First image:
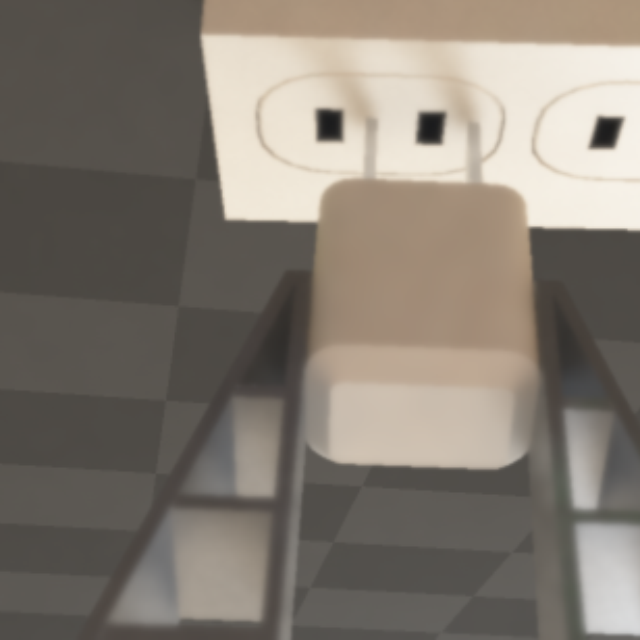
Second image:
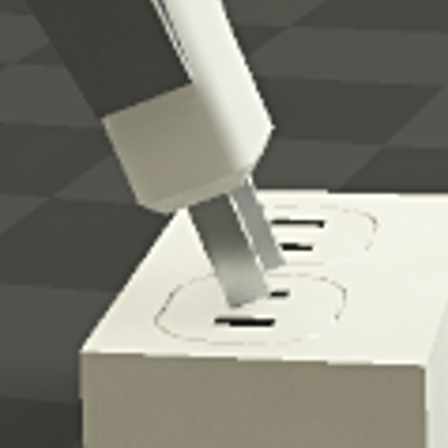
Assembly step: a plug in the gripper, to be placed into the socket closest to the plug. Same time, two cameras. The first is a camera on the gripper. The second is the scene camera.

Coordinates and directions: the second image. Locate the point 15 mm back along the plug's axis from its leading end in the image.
(218, 190)
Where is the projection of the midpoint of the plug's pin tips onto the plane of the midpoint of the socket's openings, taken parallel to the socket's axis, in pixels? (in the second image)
(260, 295)
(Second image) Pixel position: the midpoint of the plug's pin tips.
(259, 286)
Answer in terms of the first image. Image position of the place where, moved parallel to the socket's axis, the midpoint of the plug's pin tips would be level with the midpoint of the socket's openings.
(422, 129)
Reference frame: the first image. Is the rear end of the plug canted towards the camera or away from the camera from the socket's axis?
Towards
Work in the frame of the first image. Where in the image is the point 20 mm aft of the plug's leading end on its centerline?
(421, 244)
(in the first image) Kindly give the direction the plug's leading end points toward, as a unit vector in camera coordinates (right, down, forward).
[0.01, -0.62, 0.79]
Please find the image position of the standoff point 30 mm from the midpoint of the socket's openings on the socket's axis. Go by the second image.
(246, 96)
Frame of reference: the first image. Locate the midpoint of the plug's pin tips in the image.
(422, 138)
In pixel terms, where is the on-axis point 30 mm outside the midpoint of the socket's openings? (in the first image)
(376, 349)
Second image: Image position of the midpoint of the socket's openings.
(252, 307)
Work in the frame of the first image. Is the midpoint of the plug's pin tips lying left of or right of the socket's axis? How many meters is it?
0.0053 m right
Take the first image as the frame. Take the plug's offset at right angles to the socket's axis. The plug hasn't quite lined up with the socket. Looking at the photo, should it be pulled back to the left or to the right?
It should be pulled back to the left.
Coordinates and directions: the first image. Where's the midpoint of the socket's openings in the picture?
(380, 127)
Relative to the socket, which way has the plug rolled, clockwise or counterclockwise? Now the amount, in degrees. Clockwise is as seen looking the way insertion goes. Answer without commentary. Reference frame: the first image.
0°
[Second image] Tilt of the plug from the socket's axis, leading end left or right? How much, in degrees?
22° right
